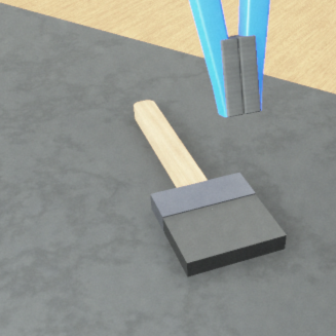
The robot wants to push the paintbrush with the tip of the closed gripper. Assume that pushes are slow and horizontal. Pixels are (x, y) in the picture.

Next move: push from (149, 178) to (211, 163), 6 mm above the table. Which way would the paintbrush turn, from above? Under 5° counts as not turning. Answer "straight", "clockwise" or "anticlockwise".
clockwise

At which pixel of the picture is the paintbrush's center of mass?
(196, 191)

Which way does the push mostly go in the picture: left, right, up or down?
right
